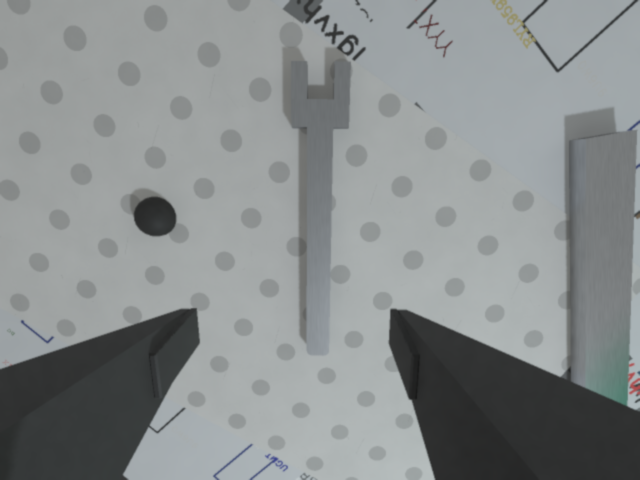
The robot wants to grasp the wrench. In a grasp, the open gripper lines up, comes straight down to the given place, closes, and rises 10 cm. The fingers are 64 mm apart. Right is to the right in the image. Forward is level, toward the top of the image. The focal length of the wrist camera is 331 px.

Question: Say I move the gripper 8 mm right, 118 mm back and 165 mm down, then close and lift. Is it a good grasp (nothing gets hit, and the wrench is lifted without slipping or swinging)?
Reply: No.
